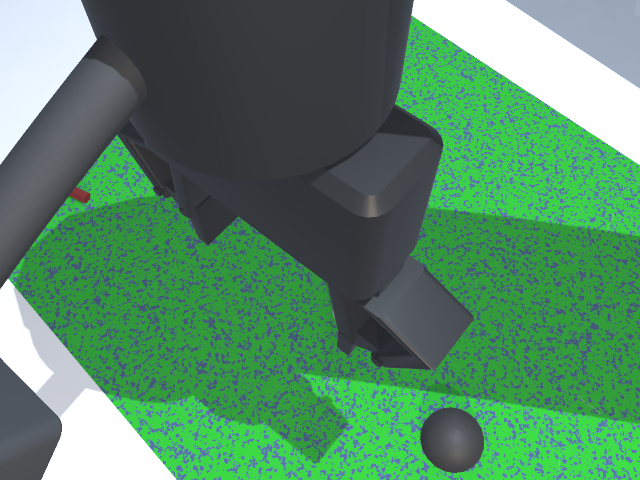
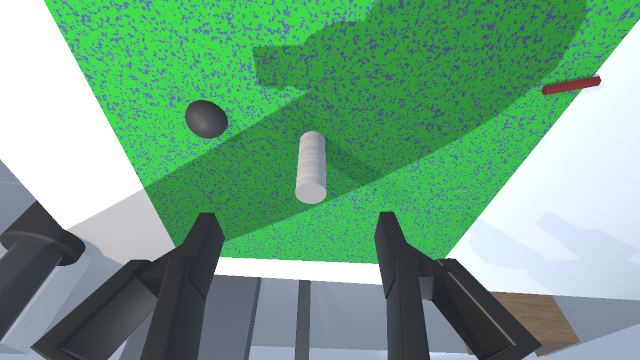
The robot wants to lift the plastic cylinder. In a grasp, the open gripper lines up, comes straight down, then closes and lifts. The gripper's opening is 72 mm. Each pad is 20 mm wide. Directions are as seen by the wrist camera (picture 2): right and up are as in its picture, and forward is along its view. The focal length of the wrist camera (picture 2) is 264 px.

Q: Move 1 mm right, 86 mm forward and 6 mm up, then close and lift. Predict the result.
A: The fingers miss it, and close on air.
